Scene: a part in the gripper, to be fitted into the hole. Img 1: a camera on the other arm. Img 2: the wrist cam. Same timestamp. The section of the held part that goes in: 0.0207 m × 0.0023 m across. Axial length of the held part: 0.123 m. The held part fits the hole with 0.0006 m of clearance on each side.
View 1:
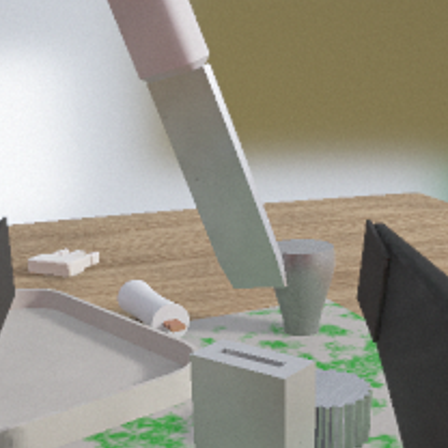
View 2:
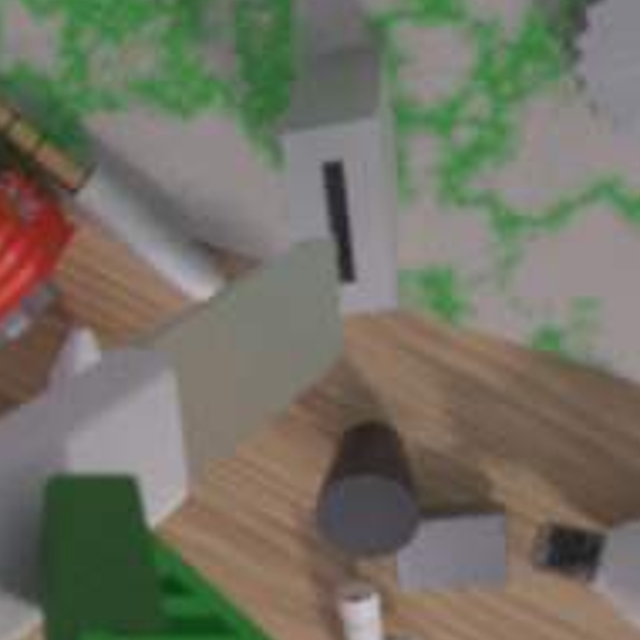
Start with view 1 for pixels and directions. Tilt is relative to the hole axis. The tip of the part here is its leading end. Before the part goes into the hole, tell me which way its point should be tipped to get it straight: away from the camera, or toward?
Toward
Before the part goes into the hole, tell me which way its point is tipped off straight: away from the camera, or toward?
Away
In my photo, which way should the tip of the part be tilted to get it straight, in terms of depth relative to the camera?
Toward the camera
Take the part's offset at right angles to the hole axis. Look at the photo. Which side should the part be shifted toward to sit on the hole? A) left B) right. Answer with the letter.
A
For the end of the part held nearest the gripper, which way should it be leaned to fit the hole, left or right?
right
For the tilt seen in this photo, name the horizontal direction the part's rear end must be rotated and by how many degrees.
Right, 18°
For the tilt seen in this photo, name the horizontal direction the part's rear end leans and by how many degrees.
Left, 18°
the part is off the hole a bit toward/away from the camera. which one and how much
toward, 2 mm
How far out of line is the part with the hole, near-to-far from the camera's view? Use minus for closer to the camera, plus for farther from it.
-2 mm
